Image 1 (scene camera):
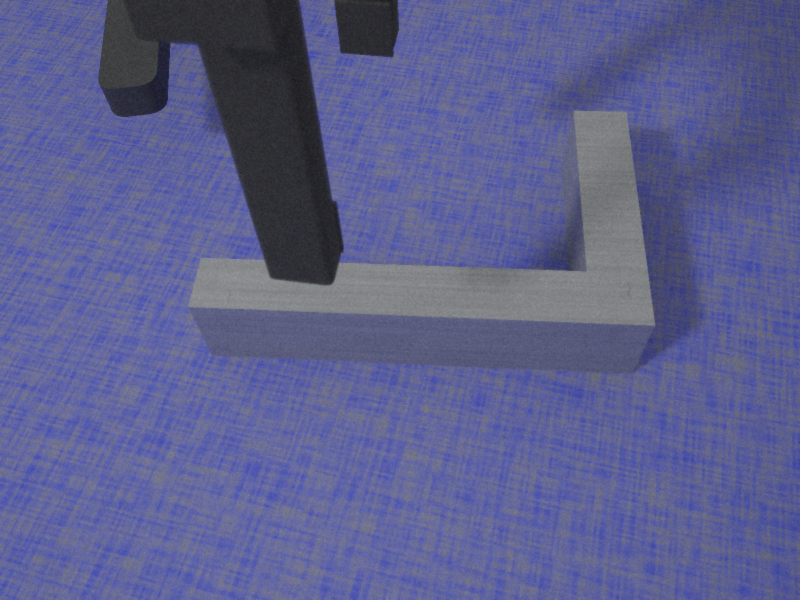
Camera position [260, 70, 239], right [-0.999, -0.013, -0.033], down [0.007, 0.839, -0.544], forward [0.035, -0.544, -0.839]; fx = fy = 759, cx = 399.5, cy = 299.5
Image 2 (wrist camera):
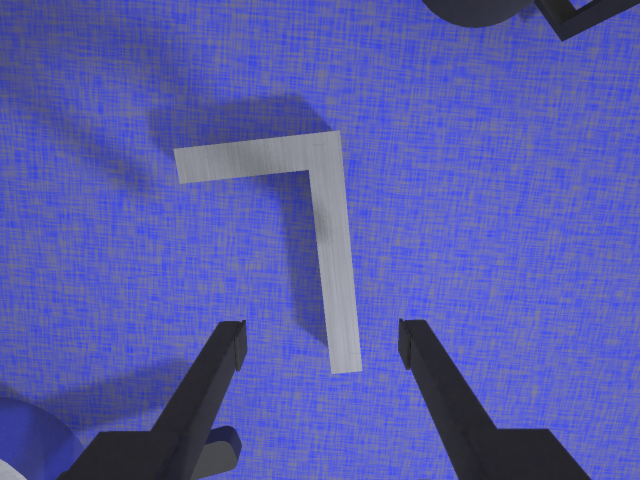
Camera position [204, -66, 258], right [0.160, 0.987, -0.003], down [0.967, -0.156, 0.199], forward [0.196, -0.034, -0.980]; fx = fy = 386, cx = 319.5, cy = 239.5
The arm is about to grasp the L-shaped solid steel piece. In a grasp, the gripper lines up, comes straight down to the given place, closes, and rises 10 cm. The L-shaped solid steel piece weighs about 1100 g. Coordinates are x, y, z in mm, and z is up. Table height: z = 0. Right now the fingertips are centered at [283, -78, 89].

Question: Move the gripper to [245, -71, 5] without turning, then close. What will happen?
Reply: It's held firmly, and lifts cleanly.

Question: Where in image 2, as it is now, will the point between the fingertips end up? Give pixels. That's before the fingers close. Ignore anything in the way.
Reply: [323, 224]

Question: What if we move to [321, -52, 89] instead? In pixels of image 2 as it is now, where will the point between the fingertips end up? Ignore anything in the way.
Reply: [387, 399]

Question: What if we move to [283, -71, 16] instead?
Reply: [333, 283]

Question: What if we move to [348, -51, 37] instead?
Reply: [380, 386]

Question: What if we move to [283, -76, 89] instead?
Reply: [327, 334]

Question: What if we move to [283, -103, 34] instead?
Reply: [281, 301]

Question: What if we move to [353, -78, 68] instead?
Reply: [342, 434]

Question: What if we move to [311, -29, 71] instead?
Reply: [423, 354]
